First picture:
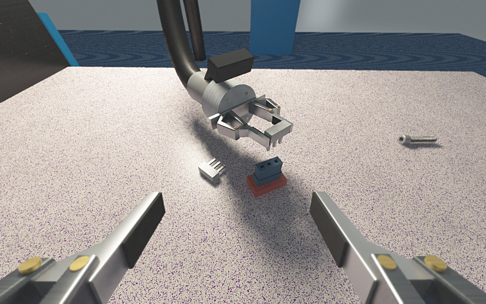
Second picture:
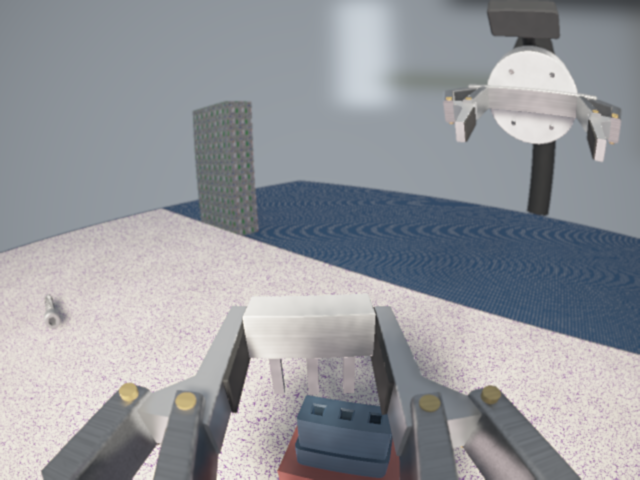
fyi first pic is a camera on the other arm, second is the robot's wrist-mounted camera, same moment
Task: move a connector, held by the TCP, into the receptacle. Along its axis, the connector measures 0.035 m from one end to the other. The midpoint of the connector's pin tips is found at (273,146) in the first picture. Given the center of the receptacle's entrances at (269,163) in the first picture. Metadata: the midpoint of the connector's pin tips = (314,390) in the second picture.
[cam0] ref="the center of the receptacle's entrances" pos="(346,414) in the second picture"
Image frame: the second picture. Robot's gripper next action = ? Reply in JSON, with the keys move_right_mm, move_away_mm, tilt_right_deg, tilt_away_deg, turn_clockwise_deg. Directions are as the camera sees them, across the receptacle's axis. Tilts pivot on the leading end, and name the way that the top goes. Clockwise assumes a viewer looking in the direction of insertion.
{"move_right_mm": 12.3, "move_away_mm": 6.8, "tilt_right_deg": 1, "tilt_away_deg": -2, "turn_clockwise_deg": 15}
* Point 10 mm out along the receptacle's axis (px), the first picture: (269,158)
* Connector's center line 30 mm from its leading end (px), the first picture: (277,130)
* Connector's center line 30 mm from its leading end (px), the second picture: (309,319)
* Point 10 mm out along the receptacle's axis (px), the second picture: (347,399)
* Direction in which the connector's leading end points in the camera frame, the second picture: [0.03, 0.96, 0.28]
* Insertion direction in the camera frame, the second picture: [0.02, 0.95, 0.32]
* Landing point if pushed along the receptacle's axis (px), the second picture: (315,427)
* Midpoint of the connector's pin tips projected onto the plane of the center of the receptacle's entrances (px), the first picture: (272,157)
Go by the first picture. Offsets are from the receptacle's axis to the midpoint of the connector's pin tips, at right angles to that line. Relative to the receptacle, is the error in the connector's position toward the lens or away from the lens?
Away from the lens
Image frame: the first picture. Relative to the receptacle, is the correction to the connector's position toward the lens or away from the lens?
Toward the lens
